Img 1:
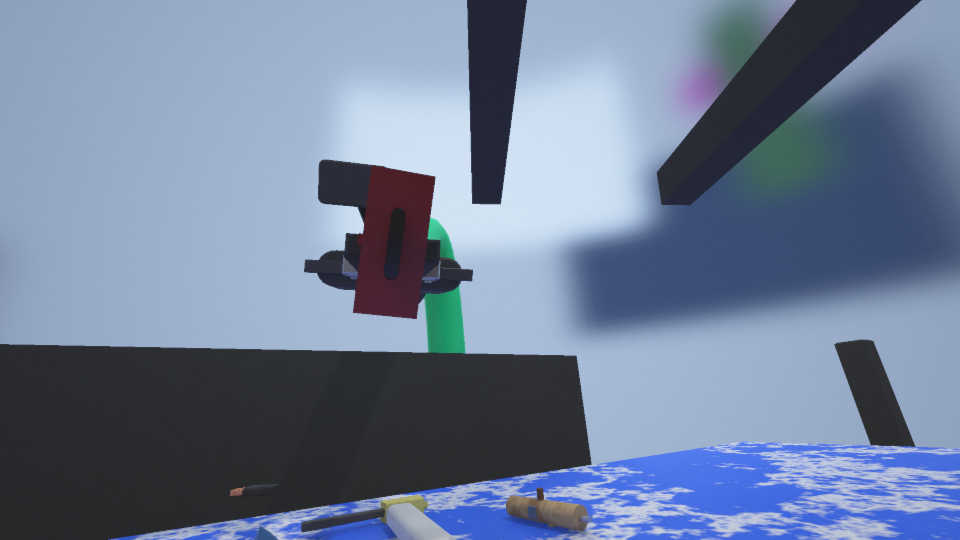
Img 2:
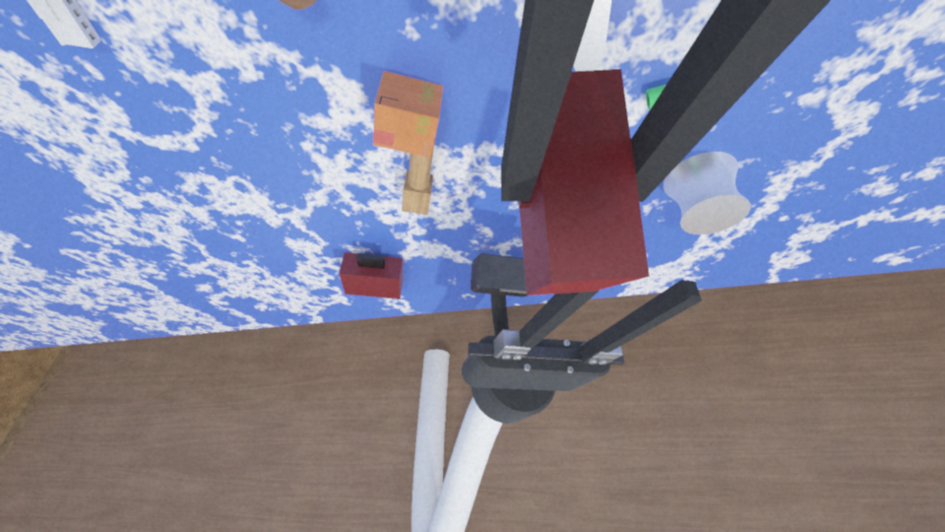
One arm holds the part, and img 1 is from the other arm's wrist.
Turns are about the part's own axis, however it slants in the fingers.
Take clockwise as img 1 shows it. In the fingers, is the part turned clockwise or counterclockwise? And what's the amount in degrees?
Clockwise, 4°

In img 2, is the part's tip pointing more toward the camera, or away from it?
Away
